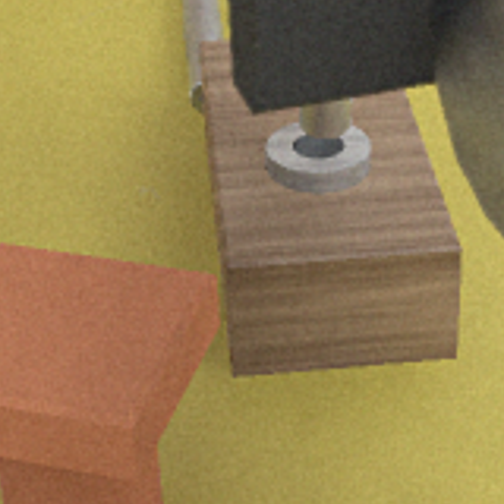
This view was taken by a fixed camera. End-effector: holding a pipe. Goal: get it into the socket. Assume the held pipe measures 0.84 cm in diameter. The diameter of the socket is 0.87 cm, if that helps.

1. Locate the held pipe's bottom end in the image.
(324, 122)

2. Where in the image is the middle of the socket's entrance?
(318, 145)

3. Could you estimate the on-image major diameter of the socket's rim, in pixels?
52 px

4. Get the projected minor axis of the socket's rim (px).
26 px

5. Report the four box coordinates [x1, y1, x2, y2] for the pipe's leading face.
[298, 106, 350, 139]

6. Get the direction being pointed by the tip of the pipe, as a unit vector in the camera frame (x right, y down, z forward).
[-0.03, 0.74, 0.67]

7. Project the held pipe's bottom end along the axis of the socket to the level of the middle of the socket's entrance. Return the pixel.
(325, 152)

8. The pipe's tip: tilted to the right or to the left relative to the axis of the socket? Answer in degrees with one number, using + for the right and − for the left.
-3
